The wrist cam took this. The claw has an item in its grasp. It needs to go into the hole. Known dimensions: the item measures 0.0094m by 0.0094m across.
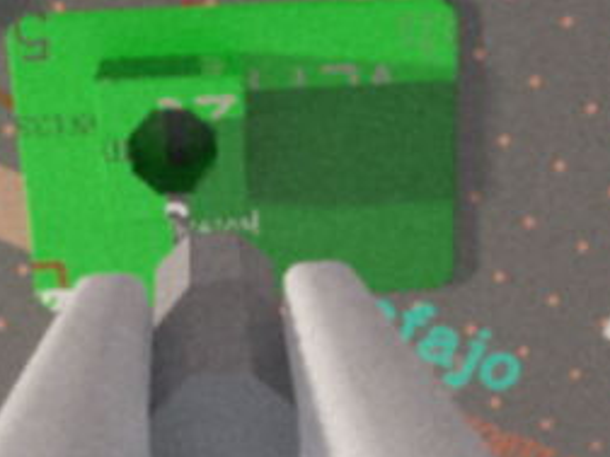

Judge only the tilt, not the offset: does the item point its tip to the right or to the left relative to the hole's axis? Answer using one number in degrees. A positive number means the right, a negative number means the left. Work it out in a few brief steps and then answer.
Tip at (216, 287)
30 mm back along its center line: (224, 444)
If it were straight, that would be at (224, 444)
The difference has a component of 0.0 px to the left
At about 15.99 px/mm, that's 0.0 / 15.99 = 0.0 mm
Its rear end leans asin(0.0 / 30) = 0° that way
Answer: 0

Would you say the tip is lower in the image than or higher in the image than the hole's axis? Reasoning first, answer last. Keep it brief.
Tip at (216, 287), hole at (173, 151)
Gap along the axis ≈ 62.8 mm
Pushed straight in, it lands at (206, 118)
Its miss has a component of 32.3 px toward the top of the picture
Scale that way ≈ 8.07 px/mm
Offset = 32.3 / 8.07 = 4.0 mm
Answer: higher

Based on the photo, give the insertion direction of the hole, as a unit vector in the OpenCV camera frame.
[-0.07, -0.39, 0.92]

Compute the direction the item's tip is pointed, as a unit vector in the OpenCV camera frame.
[-0.07, -0.39, 0.92]
